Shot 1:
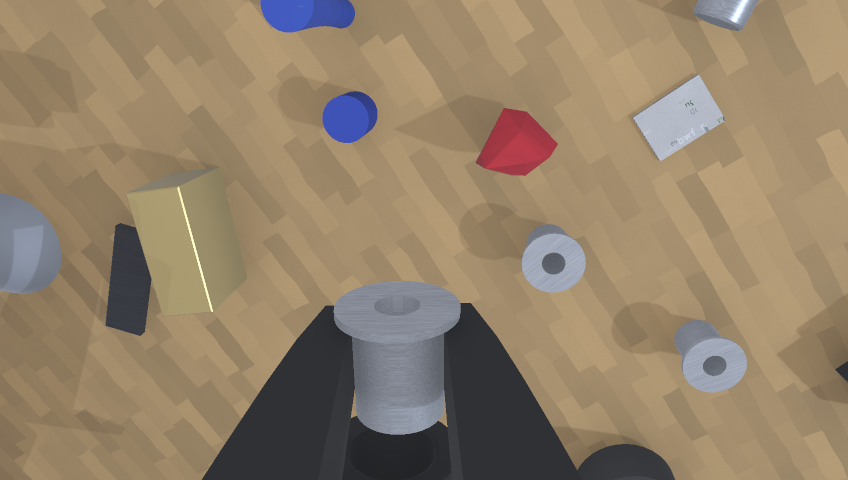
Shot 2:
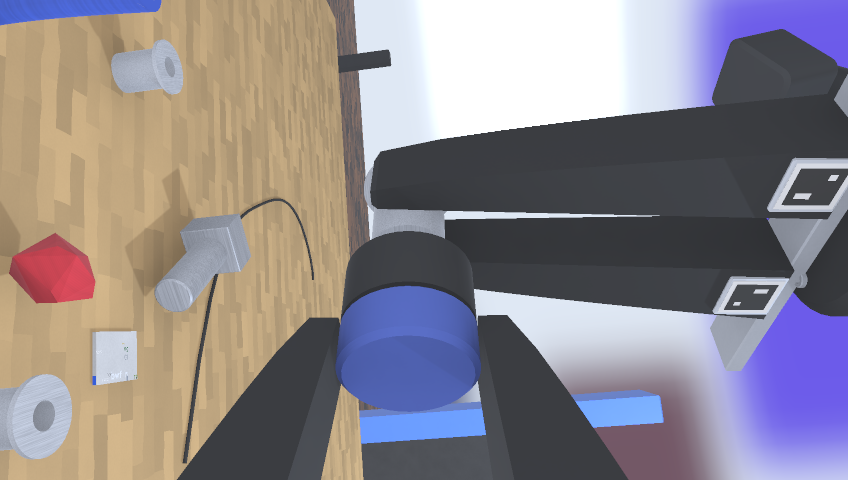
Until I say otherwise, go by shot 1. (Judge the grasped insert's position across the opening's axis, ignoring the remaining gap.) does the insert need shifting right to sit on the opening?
no
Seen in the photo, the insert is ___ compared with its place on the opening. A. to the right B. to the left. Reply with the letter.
A
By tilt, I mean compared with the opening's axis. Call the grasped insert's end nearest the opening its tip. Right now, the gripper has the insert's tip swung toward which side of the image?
Right
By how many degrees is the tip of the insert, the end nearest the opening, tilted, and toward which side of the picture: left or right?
2.5° to the right
